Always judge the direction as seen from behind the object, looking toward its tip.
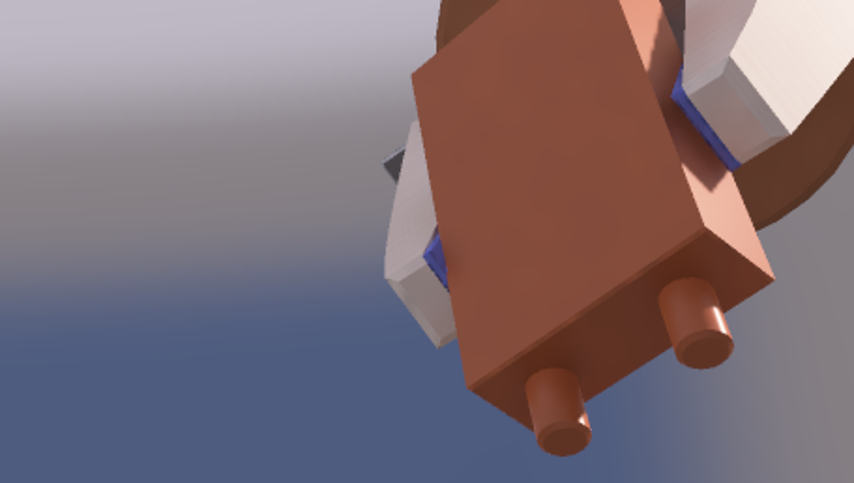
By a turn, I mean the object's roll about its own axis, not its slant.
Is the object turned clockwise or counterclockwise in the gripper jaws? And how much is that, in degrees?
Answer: Clockwise, 6°
